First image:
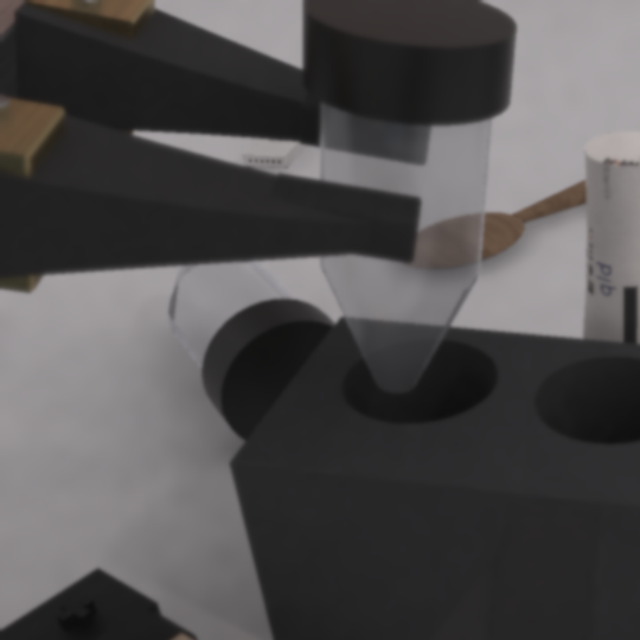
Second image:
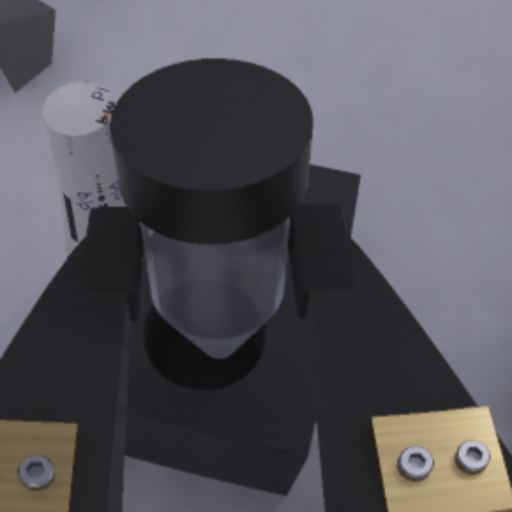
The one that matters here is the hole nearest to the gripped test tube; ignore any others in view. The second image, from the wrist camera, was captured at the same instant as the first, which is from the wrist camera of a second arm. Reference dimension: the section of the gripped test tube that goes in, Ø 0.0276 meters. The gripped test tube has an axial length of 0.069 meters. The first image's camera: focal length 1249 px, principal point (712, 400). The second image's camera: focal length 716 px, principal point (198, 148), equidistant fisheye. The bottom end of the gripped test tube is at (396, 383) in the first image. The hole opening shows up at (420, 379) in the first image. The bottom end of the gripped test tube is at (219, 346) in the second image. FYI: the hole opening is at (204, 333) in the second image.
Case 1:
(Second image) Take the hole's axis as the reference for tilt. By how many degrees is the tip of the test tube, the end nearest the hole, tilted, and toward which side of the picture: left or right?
2° to the right

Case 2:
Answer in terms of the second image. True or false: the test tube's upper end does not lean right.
true

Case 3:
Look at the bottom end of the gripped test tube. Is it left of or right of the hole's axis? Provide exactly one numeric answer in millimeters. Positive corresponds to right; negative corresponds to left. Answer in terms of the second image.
+3.6

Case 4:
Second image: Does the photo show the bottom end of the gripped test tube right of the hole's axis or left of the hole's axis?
right

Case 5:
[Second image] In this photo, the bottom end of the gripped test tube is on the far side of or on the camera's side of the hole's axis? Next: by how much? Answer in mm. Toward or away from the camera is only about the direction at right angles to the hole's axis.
camera's side, 4.0 mm

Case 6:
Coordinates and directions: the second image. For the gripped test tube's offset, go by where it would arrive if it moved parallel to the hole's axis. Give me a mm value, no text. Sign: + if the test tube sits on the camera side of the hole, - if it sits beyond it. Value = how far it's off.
4.0

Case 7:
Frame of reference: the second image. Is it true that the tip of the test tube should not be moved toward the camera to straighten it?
Yes

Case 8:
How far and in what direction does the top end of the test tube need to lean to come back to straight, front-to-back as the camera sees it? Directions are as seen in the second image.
9° toward the camera
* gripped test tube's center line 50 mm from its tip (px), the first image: (407, 128)
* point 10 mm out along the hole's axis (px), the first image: (414, 334)
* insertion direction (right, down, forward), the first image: [-0.02, 0.83, 0.56]
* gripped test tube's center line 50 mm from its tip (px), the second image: (214, 198)
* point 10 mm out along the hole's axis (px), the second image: (204, 315)
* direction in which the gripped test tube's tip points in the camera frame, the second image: [0.04, 0.74, 0.67]
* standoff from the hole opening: 1.7 mm
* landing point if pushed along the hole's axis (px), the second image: (219, 349)
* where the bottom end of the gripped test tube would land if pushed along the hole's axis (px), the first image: (397, 390)
